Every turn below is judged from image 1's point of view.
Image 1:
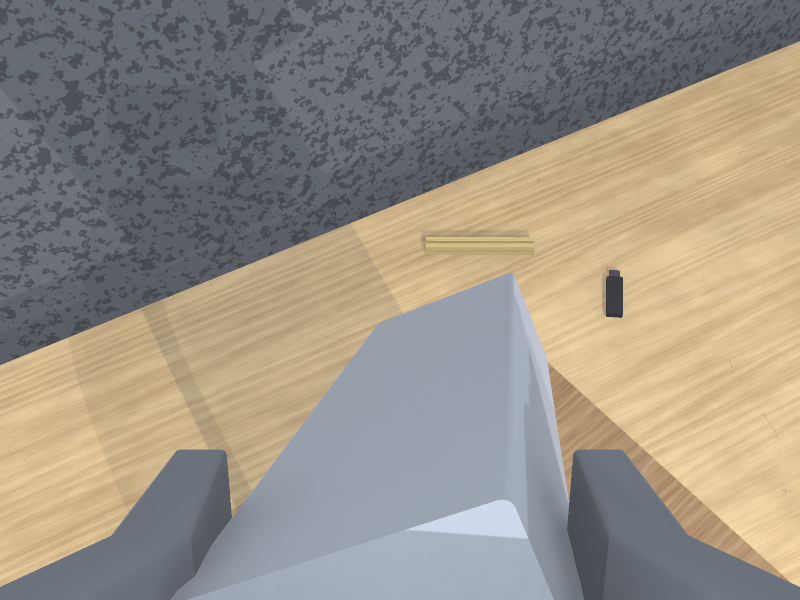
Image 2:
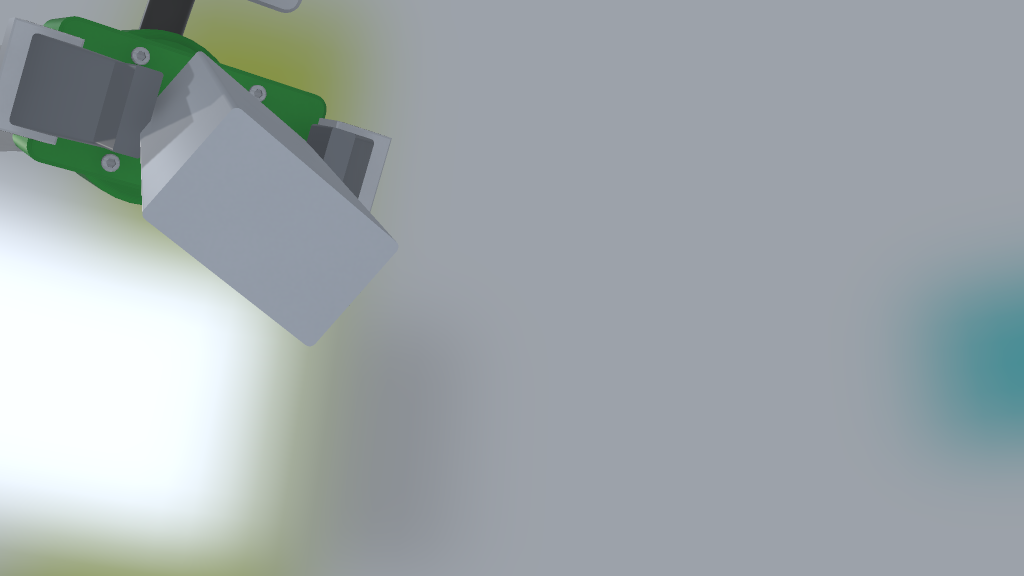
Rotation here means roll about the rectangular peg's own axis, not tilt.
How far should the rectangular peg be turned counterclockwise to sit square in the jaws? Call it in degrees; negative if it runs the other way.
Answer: -23

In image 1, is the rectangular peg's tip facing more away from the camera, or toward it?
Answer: away
